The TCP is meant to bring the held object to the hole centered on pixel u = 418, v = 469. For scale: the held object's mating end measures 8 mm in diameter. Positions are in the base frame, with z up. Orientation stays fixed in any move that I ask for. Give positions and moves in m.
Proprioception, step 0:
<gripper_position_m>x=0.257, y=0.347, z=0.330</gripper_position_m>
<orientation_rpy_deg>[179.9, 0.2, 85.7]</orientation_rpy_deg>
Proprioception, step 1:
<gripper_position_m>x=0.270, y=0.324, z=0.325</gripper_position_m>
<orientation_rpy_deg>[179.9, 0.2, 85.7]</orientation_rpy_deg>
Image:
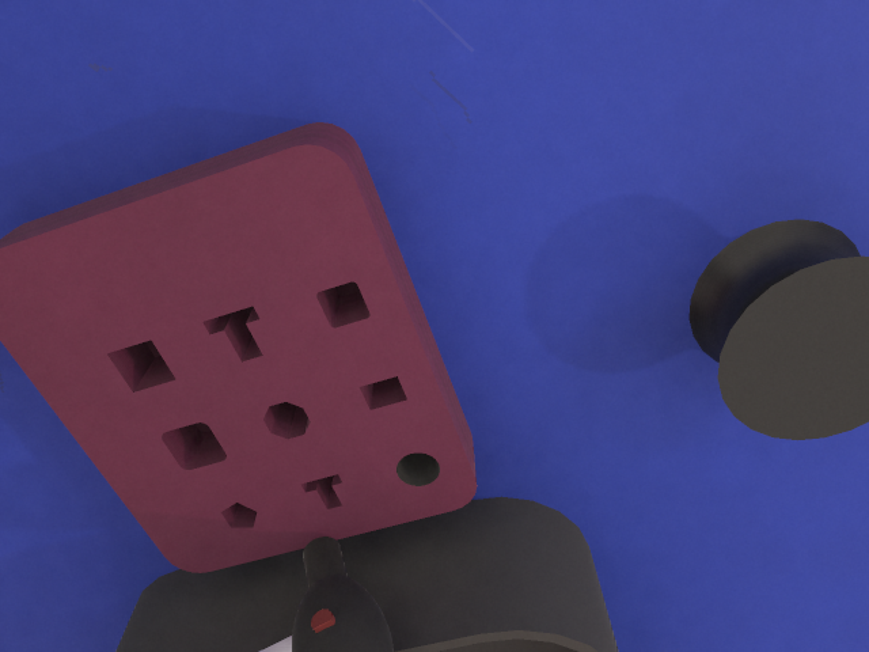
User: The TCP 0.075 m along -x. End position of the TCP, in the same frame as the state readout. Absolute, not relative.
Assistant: x=0.195, y=0.324, z=0.325
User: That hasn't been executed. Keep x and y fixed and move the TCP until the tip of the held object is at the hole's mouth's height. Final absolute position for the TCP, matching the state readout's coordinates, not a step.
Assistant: x=0.270, y=0.324, z=0.324
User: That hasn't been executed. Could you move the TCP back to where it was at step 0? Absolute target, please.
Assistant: x=0.257, y=0.347, z=0.330
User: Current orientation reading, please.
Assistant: [179.9, 0.2, 85.7]
